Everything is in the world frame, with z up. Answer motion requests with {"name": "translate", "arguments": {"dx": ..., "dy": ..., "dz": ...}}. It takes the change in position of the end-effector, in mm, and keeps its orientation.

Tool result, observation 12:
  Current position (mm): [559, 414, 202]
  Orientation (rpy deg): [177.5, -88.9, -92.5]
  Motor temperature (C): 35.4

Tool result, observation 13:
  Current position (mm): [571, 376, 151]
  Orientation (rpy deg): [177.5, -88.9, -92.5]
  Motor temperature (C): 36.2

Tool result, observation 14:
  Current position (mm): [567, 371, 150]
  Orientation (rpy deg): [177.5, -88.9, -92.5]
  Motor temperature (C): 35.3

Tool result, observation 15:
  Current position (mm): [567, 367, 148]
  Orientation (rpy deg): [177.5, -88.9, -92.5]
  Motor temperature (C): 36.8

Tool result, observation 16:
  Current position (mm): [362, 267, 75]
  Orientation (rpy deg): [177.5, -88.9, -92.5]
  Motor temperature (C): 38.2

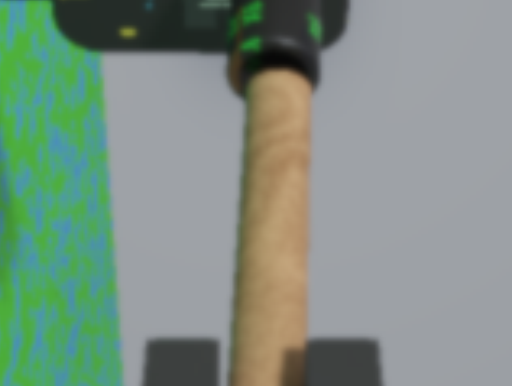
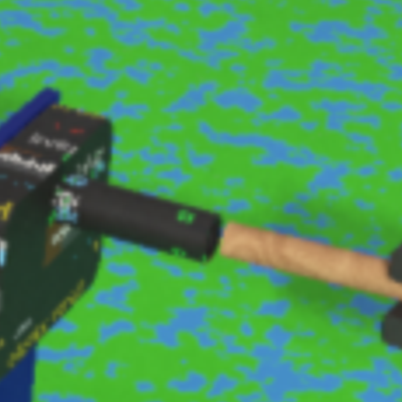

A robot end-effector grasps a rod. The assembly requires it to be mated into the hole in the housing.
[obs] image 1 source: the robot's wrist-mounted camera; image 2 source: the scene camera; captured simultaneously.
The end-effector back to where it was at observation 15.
{"name": "translate", "arguments": {"dx": 205, "dy": 100, "dz": 73}}
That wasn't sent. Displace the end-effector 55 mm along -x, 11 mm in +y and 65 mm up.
{"name": "translate", "arguments": {"dx": -55, "dy": 11, "dz": 65}}
